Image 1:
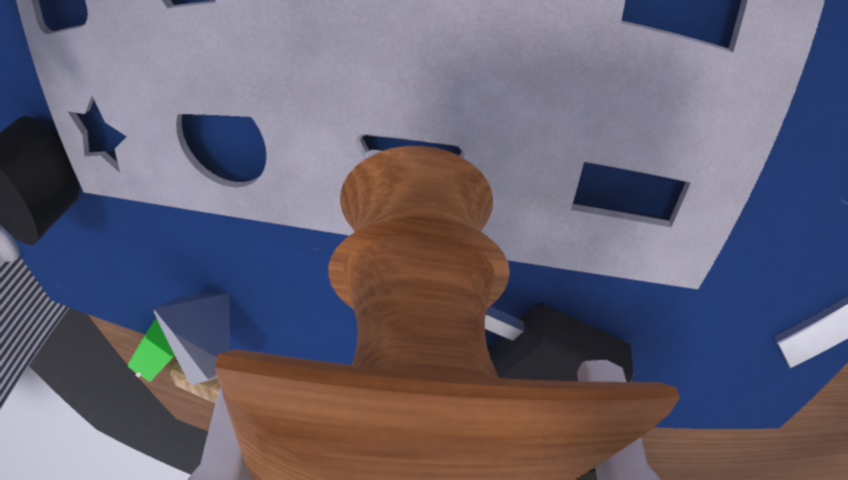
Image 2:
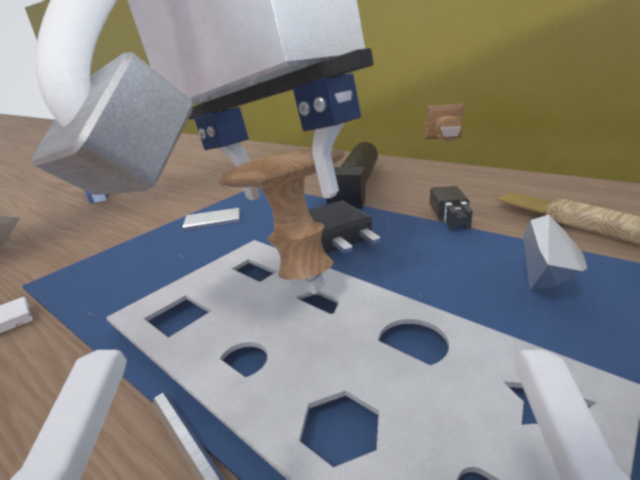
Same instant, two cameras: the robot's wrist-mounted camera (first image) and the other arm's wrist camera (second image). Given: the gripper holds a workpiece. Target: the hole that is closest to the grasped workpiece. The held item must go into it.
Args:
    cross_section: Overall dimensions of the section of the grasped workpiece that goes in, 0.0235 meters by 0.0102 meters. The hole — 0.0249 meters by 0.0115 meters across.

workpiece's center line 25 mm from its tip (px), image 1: [419, 258]
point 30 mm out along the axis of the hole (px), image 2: [315, 250]
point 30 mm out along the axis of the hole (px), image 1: [373, 244]
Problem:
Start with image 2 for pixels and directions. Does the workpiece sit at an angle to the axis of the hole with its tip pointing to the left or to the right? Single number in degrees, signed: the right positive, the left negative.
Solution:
8
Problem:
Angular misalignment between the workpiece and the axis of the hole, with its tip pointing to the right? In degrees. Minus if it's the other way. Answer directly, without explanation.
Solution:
8
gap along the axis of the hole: 9.7 mm
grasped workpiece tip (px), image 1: [416, 175]
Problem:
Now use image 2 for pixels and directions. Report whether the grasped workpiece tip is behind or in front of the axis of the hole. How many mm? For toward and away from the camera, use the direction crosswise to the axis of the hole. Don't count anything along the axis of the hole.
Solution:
0.6 mm behind
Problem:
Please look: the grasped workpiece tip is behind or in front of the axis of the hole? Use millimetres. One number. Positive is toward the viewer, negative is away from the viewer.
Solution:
-0.6
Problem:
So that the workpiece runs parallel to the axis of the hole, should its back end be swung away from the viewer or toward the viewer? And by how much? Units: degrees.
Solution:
11° toward
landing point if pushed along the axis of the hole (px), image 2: [311, 300]
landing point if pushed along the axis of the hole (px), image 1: [424, 153]
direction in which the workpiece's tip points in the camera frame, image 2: [0.23, 0.93, 0.28]
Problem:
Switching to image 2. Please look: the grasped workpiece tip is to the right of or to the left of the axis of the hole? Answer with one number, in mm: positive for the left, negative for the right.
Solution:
4.8
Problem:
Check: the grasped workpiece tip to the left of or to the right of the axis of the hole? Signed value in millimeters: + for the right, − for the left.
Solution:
-4.8
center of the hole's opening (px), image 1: [409, 162]
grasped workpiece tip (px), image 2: [309, 285]
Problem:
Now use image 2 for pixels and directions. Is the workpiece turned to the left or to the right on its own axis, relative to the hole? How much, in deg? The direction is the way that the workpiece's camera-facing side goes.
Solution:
13° left
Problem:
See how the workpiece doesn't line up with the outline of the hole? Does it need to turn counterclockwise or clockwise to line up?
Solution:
counterclockwise
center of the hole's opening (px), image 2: [320, 299]
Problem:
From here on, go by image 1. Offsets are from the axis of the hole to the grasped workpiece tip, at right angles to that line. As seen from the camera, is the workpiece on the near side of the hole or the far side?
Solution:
near
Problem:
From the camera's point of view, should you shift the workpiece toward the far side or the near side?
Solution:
The far side
